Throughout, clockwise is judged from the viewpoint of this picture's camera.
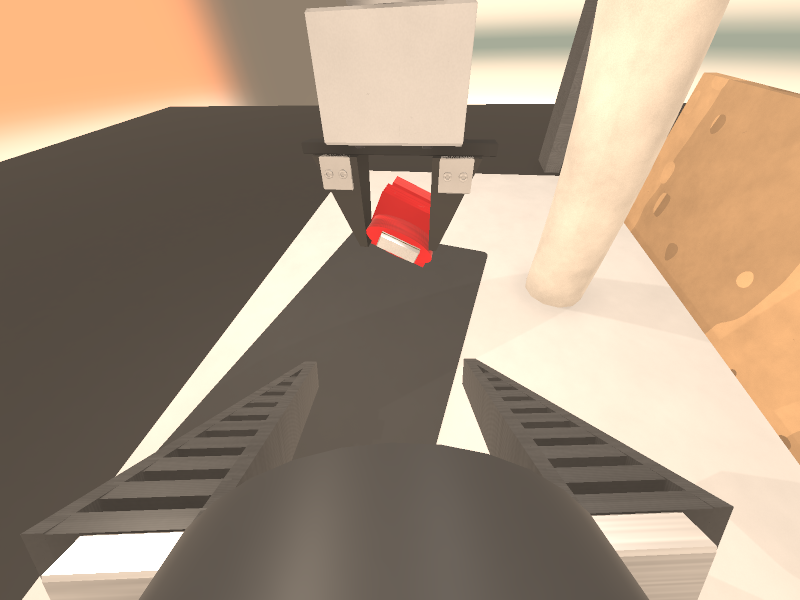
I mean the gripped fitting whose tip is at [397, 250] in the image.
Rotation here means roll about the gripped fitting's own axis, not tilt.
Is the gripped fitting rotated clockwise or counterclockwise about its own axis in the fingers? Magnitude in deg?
24° clockwise

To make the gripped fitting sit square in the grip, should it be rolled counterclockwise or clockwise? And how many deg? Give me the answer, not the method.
24° counterclockwise
